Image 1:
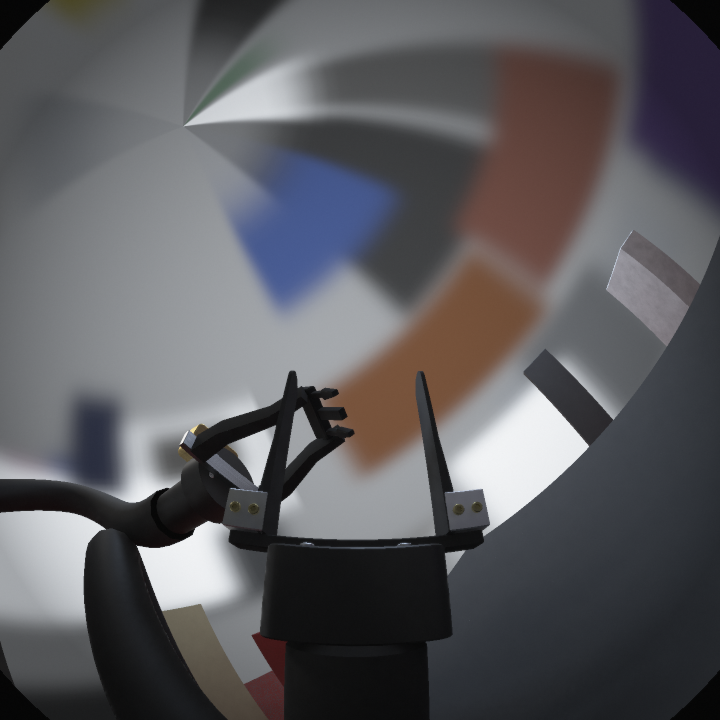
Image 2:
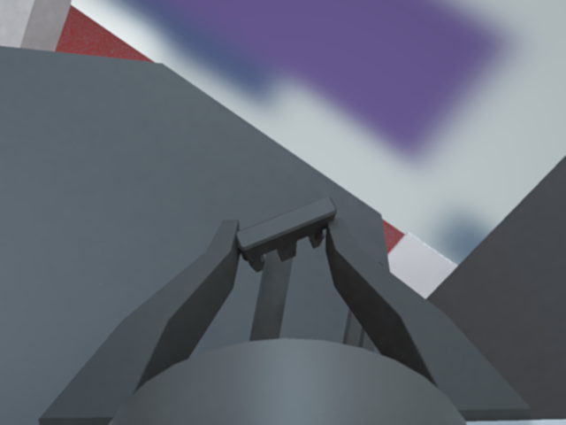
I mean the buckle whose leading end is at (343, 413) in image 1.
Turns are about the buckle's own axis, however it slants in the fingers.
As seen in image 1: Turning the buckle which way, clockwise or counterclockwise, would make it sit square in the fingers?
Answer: Counterclockwise

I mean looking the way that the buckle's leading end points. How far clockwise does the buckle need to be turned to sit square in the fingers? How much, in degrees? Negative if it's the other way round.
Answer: +22.5

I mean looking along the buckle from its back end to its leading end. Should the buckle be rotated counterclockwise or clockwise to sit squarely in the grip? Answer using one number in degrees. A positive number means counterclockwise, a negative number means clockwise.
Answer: -22.5

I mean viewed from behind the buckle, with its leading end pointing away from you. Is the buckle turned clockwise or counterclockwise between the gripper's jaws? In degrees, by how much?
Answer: Counterclockwise, 22.5°
